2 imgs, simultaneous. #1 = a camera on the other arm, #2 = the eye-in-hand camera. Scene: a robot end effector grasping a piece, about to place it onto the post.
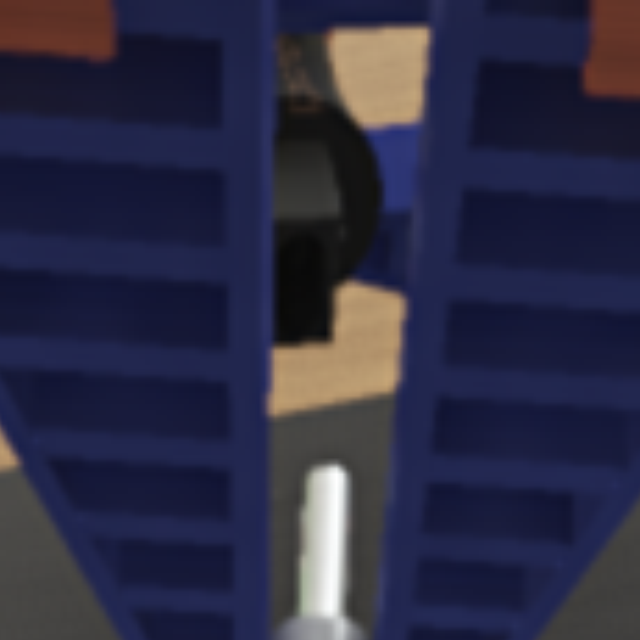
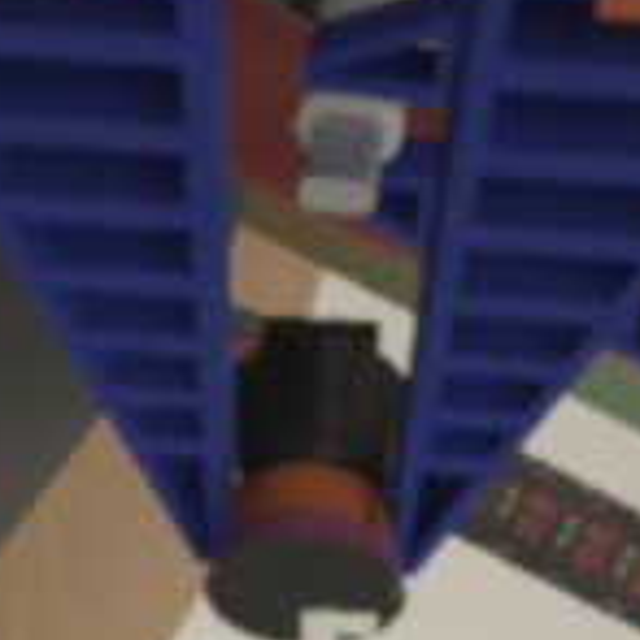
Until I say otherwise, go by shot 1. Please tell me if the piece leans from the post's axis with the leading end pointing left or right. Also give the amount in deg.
12° right
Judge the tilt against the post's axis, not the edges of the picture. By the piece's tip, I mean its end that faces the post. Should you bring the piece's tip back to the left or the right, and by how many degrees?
The left, 12°
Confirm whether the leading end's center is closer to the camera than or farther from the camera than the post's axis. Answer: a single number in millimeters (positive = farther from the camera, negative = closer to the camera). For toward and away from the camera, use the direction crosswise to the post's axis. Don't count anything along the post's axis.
-0.7
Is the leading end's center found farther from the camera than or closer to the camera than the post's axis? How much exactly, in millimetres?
0.7 mm closer
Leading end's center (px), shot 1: (299, 286)
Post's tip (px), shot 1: (327, 513)
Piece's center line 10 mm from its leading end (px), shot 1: (283, 211)
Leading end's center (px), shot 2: (321, 343)
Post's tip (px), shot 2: (336, 196)
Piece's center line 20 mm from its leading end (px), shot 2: (313, 467)
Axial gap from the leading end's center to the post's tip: 28.7 mm
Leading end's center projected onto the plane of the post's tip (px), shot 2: (340, 227)
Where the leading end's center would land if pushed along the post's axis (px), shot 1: (285, 504)
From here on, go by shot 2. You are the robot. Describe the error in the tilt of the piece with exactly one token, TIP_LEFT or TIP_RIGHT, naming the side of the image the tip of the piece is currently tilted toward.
TIP_LEFT
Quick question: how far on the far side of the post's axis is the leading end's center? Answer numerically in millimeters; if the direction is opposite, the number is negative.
4.0
